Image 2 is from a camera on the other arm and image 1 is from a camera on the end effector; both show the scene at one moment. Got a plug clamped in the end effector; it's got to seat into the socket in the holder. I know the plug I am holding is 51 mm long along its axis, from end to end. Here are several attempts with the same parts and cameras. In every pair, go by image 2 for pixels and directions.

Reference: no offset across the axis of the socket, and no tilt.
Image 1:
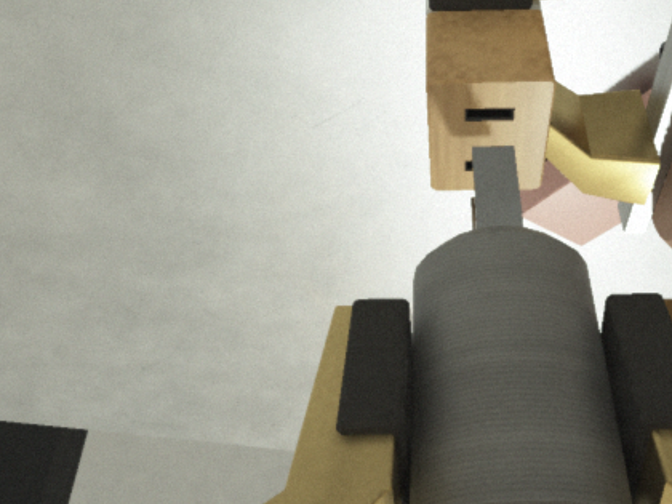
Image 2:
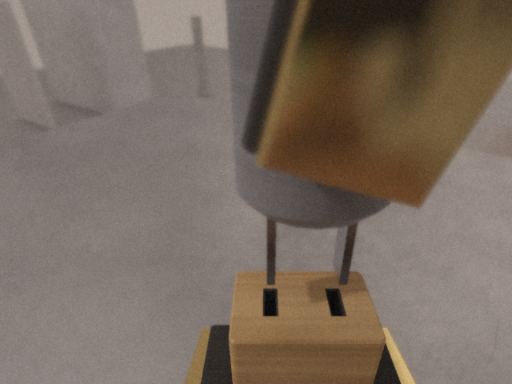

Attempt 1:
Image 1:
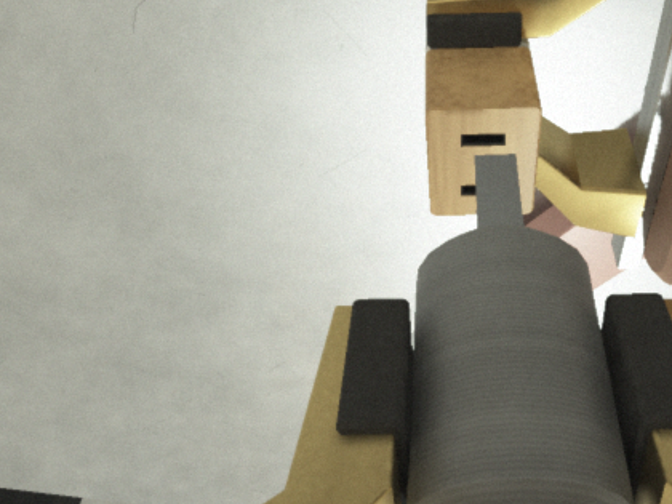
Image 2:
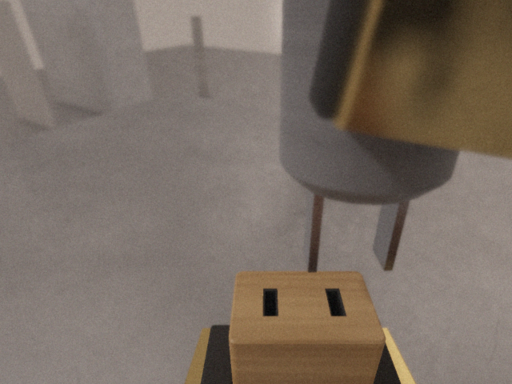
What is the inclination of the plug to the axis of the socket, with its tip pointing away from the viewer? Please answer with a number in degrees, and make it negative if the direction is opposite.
-1
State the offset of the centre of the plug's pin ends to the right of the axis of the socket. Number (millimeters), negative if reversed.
+6.8
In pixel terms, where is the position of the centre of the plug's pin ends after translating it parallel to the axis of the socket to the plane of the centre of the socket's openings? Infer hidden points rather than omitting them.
(338, 306)

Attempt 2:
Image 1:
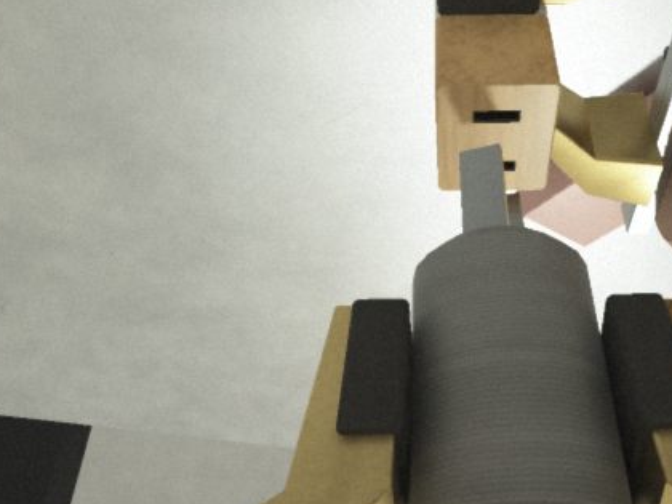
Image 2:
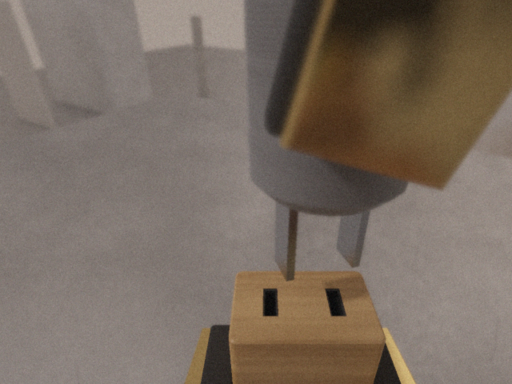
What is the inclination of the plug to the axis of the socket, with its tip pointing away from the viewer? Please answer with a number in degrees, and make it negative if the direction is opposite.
0
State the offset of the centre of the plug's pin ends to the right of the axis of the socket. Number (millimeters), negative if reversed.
+1.9
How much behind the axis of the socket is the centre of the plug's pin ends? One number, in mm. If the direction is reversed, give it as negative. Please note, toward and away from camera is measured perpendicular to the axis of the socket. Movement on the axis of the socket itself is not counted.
+1.5
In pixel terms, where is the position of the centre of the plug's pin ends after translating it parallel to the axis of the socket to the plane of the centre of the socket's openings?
(312, 297)
